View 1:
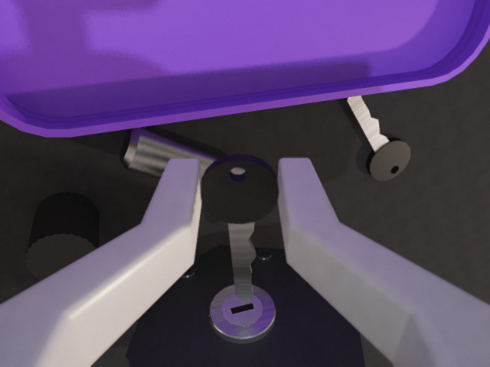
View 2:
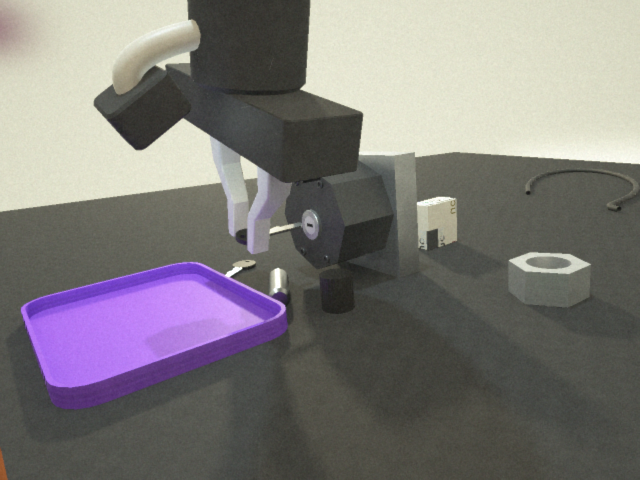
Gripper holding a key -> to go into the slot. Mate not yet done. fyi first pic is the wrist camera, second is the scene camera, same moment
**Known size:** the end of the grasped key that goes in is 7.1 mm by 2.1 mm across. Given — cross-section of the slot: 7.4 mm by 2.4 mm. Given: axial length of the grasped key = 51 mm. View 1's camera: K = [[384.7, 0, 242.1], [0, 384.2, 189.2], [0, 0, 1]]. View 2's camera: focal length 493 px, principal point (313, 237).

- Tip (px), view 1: (247, 298)
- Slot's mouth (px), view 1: (242, 308)
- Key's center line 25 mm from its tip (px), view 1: (243, 239)
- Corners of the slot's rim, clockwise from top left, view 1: (230, 308), (252, 302), (254, 308), (232, 314)
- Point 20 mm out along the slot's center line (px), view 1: (241, 264)
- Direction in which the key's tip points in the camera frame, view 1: [0.06, 0.81, 0.58]
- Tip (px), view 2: (301, 224)
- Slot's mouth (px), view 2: (309, 225)
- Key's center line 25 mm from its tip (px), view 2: (271, 231)
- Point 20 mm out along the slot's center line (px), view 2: (285, 231)
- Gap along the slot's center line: 6.4 mm
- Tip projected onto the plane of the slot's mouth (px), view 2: (308, 222)
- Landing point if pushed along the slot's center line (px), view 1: (247, 312)
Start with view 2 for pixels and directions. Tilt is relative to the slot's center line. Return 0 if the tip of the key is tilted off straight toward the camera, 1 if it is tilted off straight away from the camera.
1
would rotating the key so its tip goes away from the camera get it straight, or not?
no
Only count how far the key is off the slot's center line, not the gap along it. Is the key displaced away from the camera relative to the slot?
Yes
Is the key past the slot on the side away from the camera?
Yes
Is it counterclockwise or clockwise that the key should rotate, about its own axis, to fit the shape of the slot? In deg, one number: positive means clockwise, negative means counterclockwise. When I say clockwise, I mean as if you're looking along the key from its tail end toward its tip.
-16
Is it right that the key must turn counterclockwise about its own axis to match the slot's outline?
Yes
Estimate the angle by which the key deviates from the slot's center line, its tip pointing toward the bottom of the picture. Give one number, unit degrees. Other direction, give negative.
0
